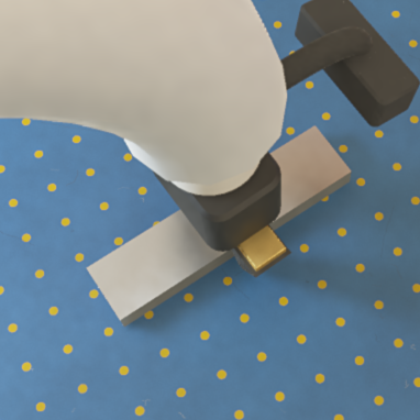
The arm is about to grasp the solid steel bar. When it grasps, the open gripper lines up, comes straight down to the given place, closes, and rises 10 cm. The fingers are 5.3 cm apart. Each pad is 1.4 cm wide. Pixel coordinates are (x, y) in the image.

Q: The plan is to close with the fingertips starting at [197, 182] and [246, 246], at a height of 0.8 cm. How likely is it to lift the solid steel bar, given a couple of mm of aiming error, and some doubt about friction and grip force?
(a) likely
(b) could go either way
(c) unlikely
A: b
